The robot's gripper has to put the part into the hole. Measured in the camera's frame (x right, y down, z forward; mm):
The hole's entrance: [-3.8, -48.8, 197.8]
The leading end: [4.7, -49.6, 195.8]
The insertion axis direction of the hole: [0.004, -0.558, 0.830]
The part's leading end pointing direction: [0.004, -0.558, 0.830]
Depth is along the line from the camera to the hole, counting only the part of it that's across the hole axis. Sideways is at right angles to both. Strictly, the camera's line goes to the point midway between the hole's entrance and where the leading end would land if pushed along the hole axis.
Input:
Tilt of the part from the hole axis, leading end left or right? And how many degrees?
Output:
0 deg

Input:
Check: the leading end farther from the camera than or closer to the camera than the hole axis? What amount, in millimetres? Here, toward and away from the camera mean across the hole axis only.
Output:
closer, 2 mm

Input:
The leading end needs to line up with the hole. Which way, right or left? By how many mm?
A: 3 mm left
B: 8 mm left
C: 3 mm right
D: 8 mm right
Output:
B
